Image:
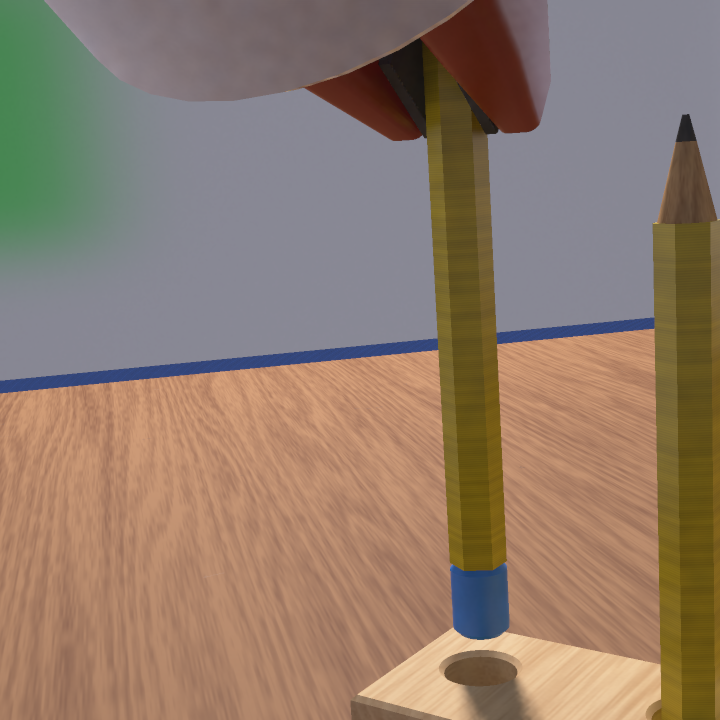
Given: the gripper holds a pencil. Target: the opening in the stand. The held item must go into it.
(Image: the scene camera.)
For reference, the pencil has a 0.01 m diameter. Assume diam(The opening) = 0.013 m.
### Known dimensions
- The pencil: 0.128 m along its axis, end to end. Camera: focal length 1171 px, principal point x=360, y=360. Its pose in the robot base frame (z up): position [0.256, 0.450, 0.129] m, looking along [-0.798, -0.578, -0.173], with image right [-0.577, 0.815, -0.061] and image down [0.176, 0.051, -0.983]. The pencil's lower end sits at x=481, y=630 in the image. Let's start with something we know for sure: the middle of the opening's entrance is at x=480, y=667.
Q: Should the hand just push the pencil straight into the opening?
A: Yes. It's lined up and straight, so push it straight in.

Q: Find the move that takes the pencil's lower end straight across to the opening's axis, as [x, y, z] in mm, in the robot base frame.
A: [1.1, 0.1, 0.0]

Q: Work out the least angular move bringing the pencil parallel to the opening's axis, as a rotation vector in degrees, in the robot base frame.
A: [0, 0, 0]

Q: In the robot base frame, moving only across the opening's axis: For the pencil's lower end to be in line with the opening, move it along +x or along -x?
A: +x

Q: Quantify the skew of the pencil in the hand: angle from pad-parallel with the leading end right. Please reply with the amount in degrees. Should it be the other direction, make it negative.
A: 0

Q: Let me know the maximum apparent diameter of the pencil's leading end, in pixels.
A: 45 px

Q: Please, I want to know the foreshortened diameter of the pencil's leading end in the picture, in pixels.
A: 18 px

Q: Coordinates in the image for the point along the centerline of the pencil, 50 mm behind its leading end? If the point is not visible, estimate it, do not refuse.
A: x=467, y=352

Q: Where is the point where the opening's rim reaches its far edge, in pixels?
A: x=479, y=652

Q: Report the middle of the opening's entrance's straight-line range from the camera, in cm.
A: 21.6 cm

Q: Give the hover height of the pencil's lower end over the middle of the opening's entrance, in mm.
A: 6.5 mm

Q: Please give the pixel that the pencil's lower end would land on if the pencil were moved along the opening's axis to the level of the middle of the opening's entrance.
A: x=483, y=665

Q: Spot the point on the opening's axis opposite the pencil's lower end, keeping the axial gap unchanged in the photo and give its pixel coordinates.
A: x=478, y=632
